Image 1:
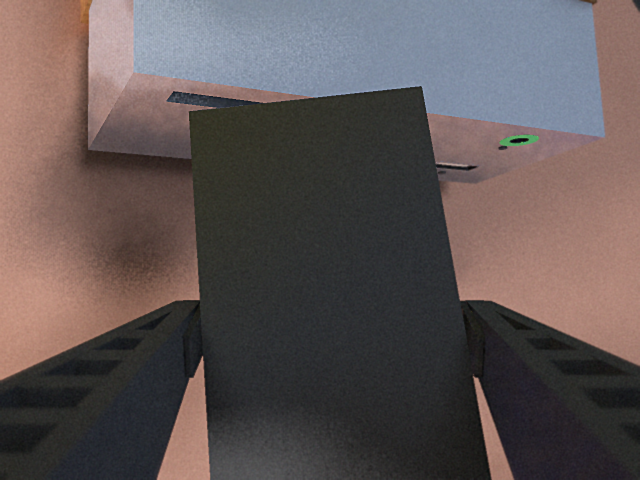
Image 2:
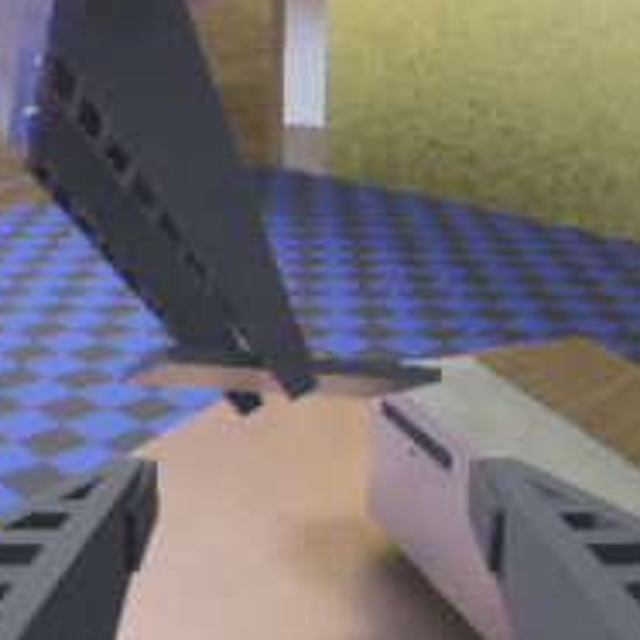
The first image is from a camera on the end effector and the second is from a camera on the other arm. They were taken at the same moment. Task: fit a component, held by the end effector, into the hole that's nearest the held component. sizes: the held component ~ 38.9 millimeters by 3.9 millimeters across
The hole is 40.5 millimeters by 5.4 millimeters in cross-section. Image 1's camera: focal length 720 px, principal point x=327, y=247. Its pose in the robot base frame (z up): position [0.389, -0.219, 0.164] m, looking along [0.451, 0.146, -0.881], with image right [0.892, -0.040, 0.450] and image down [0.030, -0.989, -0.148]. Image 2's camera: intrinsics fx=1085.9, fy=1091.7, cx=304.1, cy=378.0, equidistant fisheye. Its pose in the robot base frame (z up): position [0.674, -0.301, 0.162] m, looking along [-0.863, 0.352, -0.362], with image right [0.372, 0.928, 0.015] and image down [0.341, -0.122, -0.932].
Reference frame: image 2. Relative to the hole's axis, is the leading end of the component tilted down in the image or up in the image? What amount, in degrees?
down, 10°

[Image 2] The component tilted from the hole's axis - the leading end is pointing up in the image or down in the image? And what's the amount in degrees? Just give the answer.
down, 10°

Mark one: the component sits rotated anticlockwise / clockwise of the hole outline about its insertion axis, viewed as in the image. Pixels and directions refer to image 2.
anticlockwise

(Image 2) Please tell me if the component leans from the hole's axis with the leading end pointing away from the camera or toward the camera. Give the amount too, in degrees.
away, 4°

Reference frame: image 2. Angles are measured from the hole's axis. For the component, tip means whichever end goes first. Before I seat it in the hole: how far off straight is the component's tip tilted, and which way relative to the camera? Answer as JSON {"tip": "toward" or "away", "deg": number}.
{"tip": "away", "deg": 4}

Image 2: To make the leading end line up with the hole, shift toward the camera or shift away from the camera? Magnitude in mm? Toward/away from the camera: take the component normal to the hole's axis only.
away, 5 mm

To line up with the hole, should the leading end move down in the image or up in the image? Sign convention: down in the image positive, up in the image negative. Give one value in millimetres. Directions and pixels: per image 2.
13

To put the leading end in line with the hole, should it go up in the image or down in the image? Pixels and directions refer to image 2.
down
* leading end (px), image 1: x=306, y=103
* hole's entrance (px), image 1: x=276, y=109
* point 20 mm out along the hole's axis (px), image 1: x=279, y=214
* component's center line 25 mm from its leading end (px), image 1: x=322, y=243
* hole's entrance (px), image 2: x=414, y=433
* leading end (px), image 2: x=403, y=384
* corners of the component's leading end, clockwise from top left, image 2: x=369, y=385, x=442, y=367, x=442, y=383, x=369, y=399
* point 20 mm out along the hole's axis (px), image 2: x=346, y=444
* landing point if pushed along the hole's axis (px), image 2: x=416, y=382
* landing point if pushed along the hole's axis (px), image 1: x=305, y=82
